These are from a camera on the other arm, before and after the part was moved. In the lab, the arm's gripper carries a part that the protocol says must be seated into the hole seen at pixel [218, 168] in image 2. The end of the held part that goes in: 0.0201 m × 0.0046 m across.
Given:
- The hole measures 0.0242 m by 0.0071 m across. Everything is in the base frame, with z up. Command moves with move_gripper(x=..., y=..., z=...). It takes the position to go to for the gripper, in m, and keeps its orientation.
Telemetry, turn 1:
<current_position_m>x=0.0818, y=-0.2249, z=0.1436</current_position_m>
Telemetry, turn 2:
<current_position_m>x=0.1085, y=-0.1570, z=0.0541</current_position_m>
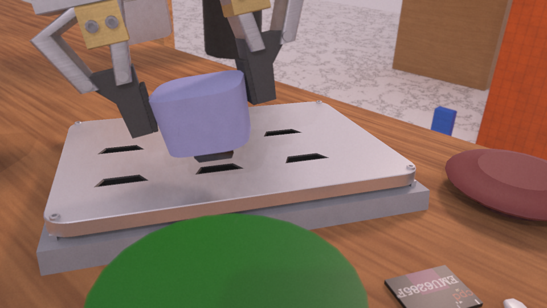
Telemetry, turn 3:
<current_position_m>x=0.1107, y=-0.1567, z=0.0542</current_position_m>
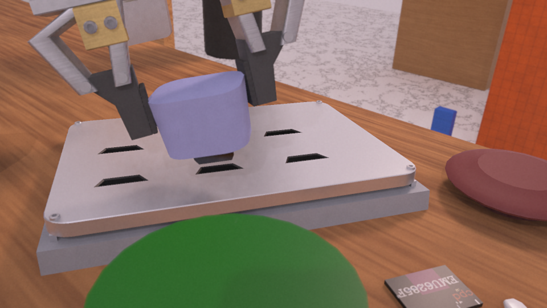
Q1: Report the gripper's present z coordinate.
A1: 0.0542
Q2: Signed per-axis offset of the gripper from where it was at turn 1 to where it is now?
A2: x=0.0289, y=0.0682, z=-0.0894
